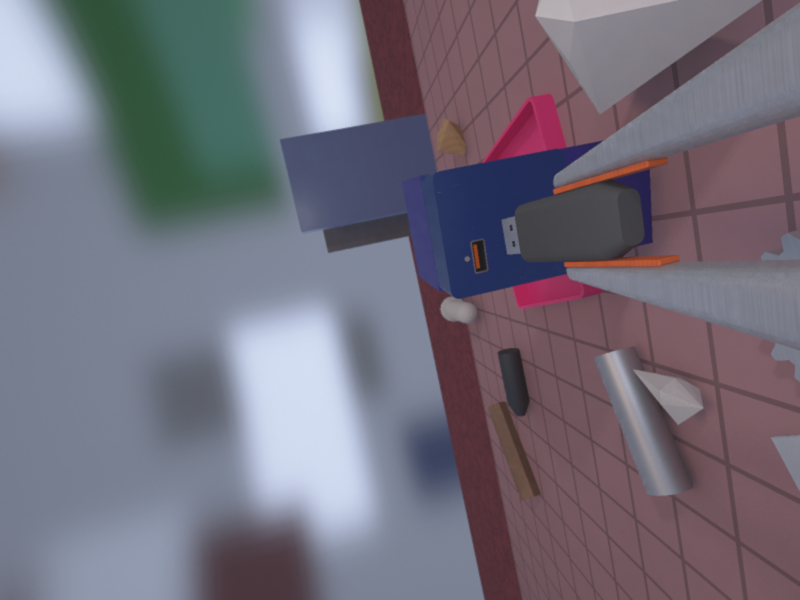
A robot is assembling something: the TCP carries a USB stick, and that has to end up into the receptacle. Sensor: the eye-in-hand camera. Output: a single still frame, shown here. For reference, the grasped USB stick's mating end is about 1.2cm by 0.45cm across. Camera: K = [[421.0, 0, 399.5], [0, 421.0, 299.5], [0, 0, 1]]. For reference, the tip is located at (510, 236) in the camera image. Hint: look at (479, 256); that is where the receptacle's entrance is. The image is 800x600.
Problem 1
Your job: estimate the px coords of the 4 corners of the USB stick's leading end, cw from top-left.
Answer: (501, 219), (513, 217), (518, 252), (507, 254)

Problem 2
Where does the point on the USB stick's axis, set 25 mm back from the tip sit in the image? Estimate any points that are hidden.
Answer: (553, 229)

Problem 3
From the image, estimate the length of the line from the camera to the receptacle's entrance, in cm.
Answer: 17.1 cm

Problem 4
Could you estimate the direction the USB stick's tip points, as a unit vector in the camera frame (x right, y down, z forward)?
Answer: [-0.24, -0.07, 0.97]

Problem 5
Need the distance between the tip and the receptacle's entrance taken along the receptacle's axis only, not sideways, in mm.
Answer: 24.5

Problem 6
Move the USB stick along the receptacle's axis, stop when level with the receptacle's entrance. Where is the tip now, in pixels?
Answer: (483, 231)

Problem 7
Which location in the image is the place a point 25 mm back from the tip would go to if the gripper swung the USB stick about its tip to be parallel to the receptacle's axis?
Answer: (547, 242)

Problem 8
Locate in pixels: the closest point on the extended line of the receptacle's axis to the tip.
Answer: (504, 264)

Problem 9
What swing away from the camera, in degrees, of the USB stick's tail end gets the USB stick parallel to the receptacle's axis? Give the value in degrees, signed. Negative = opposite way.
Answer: -2

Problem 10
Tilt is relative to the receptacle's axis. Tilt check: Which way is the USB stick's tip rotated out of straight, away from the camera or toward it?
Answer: The tip is rotated 2° toward the camera.

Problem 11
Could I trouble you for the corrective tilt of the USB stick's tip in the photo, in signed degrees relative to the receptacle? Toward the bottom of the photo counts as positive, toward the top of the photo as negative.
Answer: -9°

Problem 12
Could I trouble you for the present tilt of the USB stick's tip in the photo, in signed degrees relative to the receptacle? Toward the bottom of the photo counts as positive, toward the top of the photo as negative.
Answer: +9°

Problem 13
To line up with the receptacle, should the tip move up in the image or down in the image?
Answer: Down

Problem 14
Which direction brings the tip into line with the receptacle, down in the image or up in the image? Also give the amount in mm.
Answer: 9.7 mm down
